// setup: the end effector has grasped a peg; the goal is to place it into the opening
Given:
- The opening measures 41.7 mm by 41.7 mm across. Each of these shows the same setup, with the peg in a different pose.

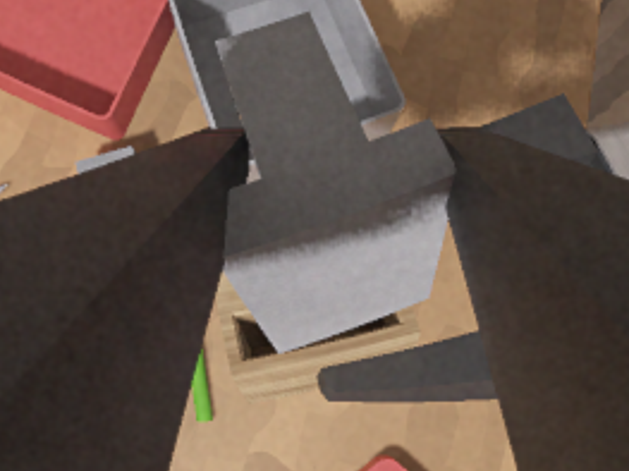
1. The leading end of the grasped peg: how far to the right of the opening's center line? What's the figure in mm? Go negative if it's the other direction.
6.4

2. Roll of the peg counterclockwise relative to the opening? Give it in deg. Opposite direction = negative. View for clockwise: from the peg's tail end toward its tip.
6

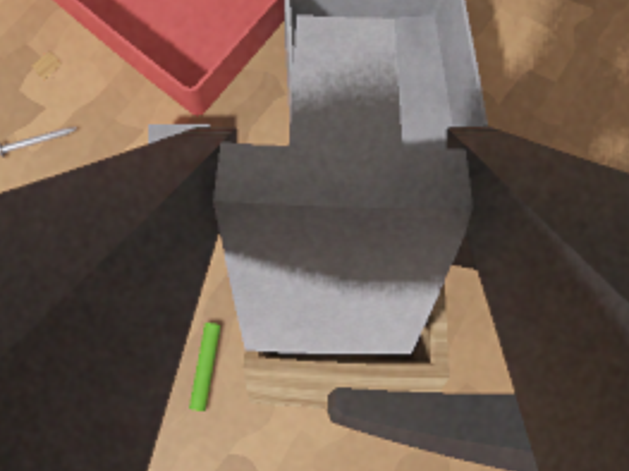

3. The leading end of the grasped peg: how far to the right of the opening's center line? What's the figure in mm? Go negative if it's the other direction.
-5.4

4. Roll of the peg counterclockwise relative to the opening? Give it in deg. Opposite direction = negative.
2

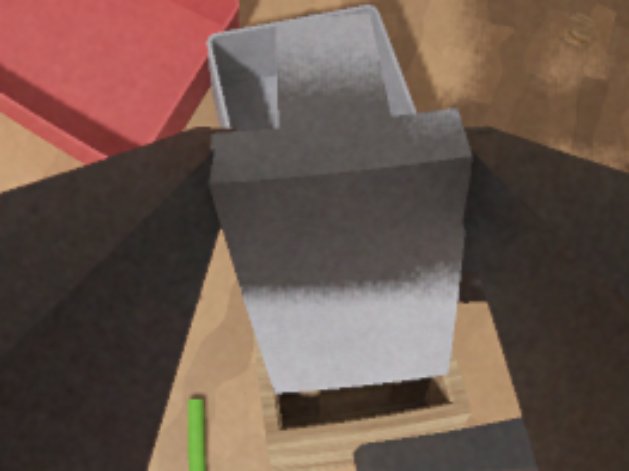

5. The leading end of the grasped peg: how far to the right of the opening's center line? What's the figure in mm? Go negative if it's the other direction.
-0.6

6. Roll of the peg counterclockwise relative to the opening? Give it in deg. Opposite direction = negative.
-4

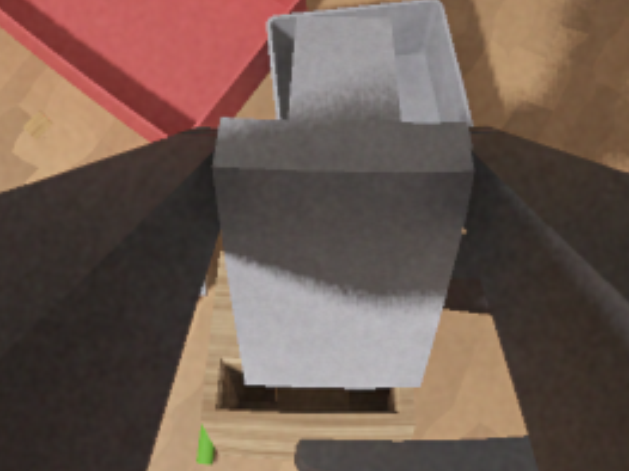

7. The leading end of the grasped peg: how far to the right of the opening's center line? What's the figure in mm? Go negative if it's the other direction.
6.1

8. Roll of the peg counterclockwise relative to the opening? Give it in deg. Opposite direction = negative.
0

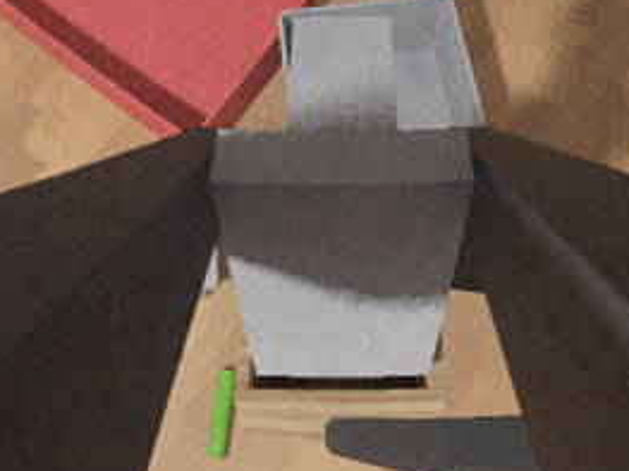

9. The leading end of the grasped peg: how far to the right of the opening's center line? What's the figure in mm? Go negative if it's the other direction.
0.7

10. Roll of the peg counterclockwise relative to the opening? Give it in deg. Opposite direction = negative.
0

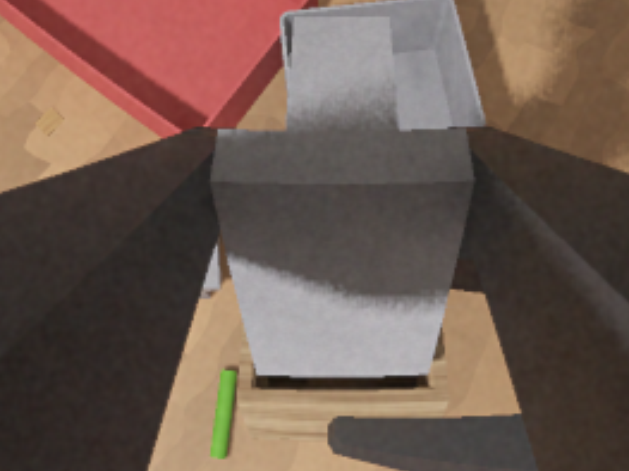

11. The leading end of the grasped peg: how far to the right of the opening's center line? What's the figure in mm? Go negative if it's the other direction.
0.0

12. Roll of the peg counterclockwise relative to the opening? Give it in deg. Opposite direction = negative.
0

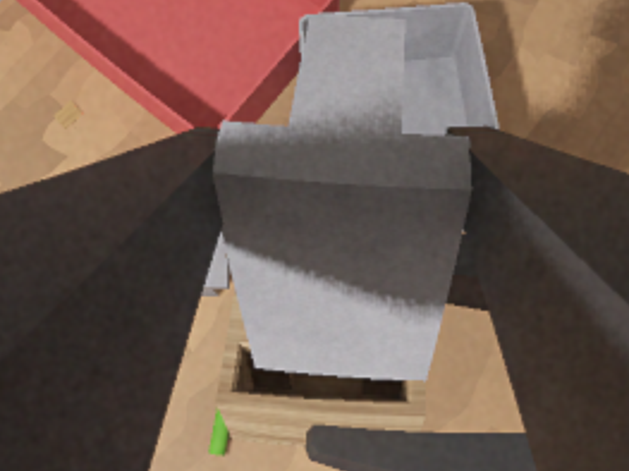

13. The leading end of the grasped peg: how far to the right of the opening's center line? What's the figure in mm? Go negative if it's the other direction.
5.2

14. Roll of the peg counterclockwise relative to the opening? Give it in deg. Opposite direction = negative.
-2

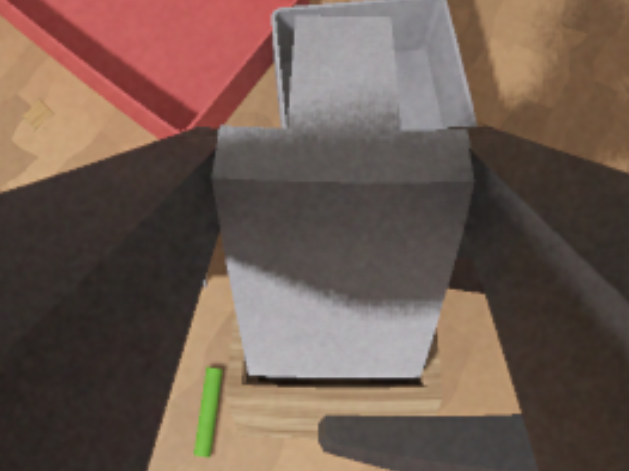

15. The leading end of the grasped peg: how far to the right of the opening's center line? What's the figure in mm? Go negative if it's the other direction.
0.0

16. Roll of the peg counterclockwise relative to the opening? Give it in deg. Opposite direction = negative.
0
